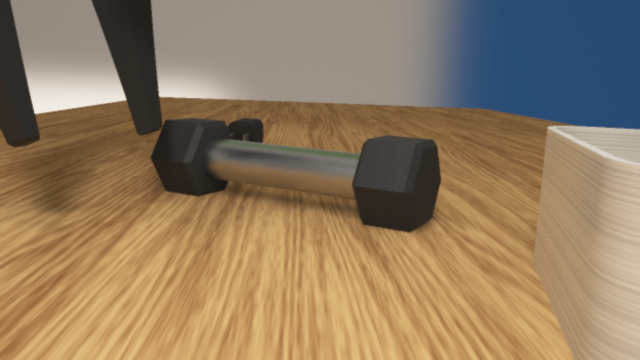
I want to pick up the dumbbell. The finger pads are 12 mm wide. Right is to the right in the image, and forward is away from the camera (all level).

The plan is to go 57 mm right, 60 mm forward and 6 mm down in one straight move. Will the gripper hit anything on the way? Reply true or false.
true
